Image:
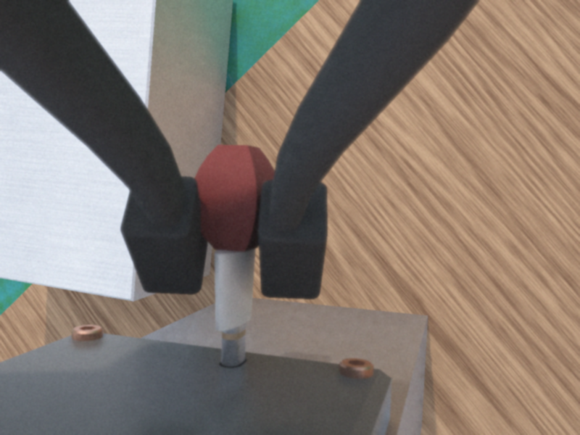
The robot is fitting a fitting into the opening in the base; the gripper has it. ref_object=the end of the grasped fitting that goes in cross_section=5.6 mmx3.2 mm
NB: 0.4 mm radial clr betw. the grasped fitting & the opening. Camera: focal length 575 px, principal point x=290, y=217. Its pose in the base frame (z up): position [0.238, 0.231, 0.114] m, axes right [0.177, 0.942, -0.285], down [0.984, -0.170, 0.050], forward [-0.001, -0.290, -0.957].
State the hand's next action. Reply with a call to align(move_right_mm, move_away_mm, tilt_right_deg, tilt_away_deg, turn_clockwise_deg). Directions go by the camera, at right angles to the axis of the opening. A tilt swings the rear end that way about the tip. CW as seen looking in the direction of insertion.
align(0.0, 0.3, 0, 0, 0)
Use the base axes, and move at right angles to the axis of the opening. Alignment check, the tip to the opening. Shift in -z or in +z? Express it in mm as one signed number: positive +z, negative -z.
-0.2
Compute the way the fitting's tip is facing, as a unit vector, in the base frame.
[0.98, -0.22, 0.00]
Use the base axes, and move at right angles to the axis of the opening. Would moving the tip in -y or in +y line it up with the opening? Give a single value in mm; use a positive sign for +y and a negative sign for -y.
-0.1
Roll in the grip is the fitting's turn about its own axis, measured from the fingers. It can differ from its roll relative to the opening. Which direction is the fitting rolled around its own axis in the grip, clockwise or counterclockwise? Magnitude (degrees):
Clockwise, 16 degrees
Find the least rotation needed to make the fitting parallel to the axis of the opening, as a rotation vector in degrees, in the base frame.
[0, 0, 0]
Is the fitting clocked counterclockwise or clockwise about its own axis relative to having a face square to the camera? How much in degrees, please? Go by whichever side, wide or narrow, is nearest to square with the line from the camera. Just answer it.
Clockwise, 22 degrees
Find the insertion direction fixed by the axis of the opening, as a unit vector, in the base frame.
[0.97, -0.23, 0.00]
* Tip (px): x=233, y=361
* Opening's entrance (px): x=233, y=362
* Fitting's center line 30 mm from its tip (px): x=237, y=189
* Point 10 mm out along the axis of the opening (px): x=235, y=305
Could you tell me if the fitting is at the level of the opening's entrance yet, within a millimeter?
Yes
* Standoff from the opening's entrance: 0.2 mm
